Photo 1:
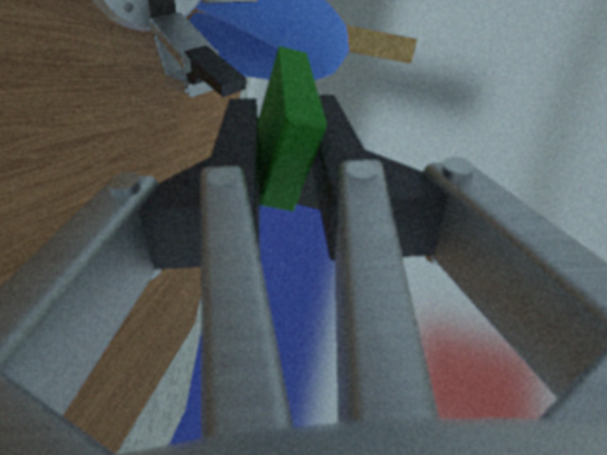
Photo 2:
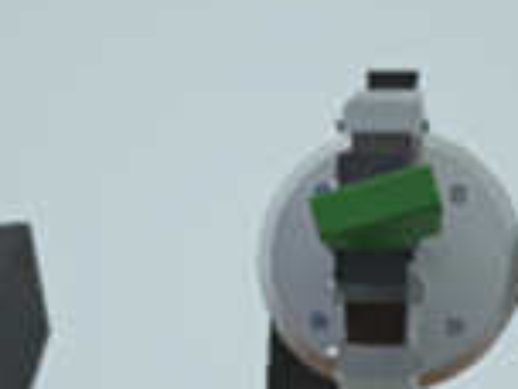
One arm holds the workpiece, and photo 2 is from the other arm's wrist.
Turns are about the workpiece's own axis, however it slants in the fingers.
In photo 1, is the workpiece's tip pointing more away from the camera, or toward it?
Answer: away
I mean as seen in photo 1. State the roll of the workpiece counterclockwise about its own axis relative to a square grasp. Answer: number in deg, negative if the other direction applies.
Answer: -17
